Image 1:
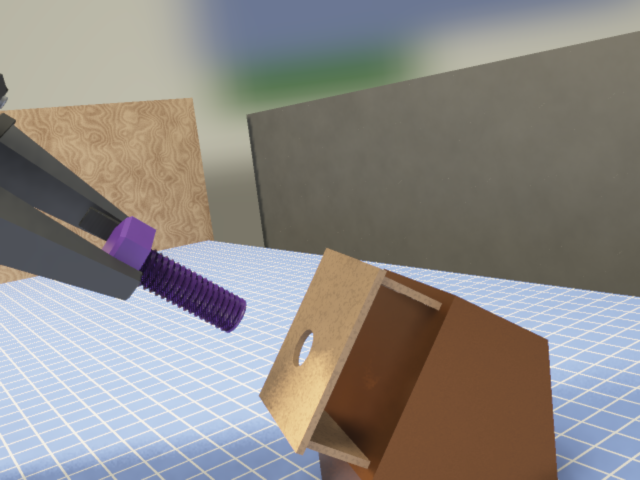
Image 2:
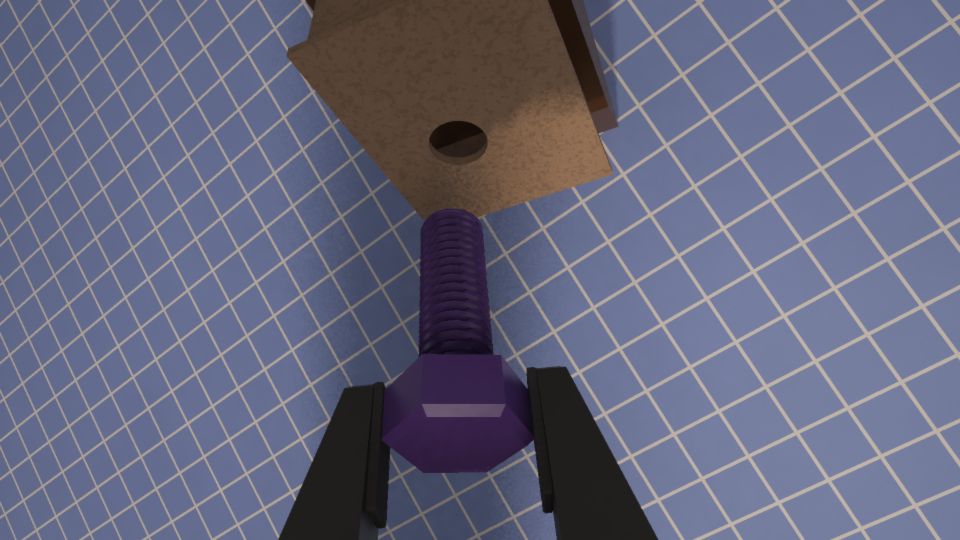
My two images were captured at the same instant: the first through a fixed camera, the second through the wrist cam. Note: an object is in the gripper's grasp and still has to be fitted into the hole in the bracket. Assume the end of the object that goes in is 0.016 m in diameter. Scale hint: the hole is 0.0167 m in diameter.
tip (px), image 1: [236, 316]
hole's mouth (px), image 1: [302, 347]
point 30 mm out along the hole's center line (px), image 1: [239, 322]
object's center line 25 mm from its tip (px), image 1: [184, 288]
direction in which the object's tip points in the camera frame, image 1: [0.77, 0.50, 0.40]
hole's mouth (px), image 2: [458, 143]
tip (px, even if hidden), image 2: [451, 230]
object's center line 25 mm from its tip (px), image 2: [454, 307]
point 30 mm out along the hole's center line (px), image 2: [459, 226]
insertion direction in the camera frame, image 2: [-0.03, -0.82, 0.57]
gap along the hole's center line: 31.8 mm
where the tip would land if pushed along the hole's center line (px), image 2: [451, 141]
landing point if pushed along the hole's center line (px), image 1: [303, 343]
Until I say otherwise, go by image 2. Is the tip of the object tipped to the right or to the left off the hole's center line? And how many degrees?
1 degree left
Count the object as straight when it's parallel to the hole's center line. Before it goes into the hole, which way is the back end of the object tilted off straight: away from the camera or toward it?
The back end is tilted 8° toward the camera.
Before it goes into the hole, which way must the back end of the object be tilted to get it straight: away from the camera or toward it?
The back end must be tilted 8° away from the camera.
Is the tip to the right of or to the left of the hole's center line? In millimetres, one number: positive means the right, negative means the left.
-1.9
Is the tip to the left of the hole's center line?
yes
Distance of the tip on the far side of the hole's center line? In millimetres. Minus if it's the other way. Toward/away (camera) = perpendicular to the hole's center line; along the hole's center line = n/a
-0.7
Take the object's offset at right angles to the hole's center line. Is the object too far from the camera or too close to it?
Too close to the camera, by 0.7 mm.
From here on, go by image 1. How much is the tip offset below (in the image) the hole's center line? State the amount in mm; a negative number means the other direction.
-1.6
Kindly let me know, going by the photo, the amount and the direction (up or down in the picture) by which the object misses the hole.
Up, 1.6 mm
